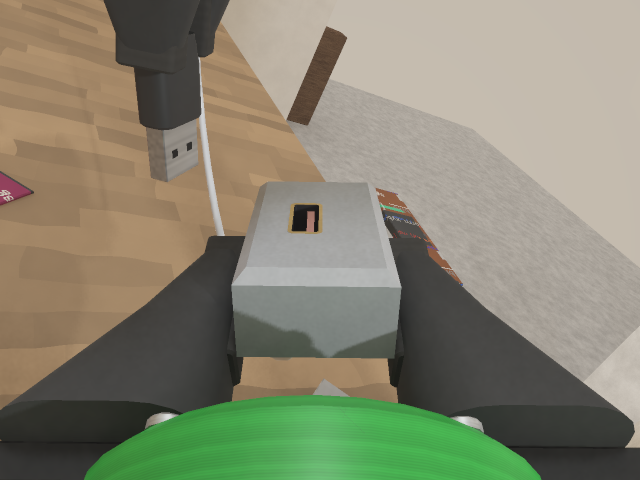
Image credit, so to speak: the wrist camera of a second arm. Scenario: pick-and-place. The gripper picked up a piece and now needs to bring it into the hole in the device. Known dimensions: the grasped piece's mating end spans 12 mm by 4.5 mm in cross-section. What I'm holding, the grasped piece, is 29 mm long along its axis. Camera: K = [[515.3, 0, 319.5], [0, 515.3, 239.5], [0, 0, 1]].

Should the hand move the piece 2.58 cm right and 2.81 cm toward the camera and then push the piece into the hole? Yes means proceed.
No. Swing the piece's tail end 3° left and 4° away from the camera, pivoting on its tip. Turn it 22° counterclockwise, as seen from its tail end. Then make that move, and push it straight in.
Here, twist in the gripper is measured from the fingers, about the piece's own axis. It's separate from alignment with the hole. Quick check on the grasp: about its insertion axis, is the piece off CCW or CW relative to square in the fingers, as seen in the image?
CW
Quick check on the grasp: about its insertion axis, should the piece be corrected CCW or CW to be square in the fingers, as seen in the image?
CCW
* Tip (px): [175, 171]
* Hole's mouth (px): [305, 217]
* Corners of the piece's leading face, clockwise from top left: [150, 178], [182, 161], [199, 165], [167, 183]
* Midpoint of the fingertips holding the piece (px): [170, 57]
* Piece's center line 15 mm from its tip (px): [170, 106]
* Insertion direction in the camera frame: [-0.01, 0.89, 0.45]
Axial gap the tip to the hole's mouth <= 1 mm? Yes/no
Yes
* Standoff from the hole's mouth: 0.05 cm
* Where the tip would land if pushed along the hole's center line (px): [175, 173]
